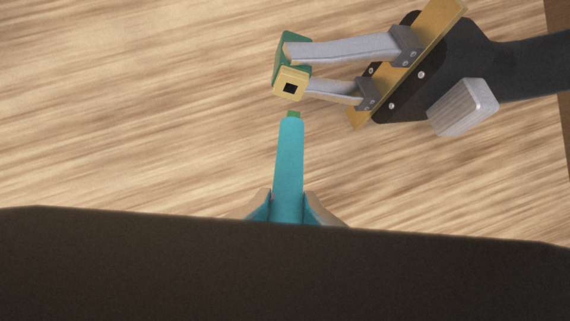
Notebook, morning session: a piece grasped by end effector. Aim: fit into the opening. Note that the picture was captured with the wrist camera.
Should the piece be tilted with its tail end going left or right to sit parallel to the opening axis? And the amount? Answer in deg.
0°
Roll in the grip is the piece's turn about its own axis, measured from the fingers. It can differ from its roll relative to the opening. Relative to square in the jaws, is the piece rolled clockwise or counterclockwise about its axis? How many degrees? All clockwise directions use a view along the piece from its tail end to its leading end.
Unclear from this view: probably between 24° clockwise and 4° counterclockwise. A closer look or another angle would help.
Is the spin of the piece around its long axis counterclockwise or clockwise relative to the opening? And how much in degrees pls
Hard to tell from this view: probably between 3° counterclockwise and 31° counterclockwise. A closer look or another angle would help.
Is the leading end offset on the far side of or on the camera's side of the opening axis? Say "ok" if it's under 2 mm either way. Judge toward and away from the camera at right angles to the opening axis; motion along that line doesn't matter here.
Camera's side
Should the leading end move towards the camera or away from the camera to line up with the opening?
Away
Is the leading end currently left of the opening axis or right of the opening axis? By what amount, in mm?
2.6 mm right
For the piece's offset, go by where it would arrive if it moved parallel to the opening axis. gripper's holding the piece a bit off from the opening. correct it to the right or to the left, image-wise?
to the left
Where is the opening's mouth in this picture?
(290, 88)
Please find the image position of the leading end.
(292, 114)
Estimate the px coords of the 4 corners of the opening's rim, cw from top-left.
(286, 82), (297, 86), (293, 94), (282, 90)
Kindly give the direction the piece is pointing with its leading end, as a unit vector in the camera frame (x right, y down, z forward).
[0.07, -0.84, 0.54]
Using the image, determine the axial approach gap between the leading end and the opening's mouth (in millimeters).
26.8
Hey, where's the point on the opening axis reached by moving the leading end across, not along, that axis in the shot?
(287, 121)
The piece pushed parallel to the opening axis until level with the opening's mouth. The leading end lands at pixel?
(295, 81)
